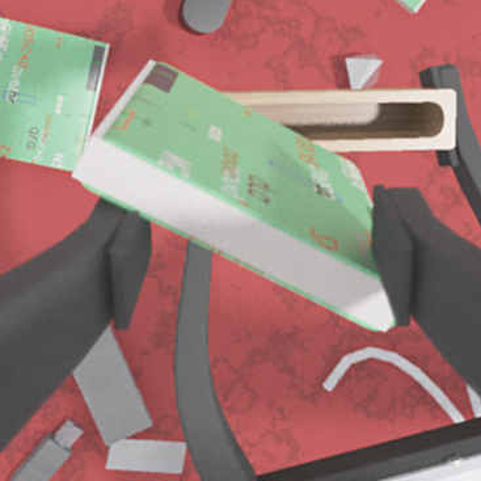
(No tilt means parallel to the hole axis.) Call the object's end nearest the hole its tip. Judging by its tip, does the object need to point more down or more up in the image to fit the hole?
down

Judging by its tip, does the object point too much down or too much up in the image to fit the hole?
up

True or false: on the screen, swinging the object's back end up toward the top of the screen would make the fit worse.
False

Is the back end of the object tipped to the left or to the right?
left

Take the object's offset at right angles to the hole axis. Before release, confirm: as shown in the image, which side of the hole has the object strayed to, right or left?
Left

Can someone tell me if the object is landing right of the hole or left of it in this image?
It's landing left of it.

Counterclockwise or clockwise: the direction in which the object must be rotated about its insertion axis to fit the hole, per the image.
counterclockwise

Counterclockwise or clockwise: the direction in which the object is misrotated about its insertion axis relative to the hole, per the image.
clockwise

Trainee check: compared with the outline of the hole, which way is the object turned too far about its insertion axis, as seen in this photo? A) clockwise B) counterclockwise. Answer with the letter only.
A

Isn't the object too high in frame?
No

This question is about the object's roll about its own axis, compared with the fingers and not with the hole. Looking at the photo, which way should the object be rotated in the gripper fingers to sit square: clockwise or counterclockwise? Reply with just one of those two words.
counterclockwise
